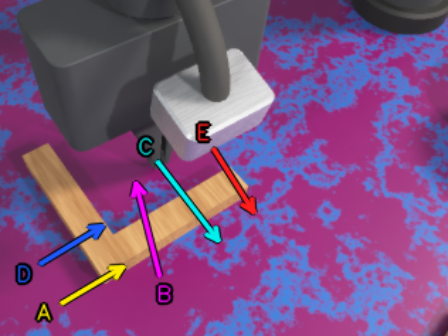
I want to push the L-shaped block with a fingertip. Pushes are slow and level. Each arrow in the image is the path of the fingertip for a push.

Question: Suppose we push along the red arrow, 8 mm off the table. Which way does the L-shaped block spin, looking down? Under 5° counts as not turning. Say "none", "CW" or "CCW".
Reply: CW
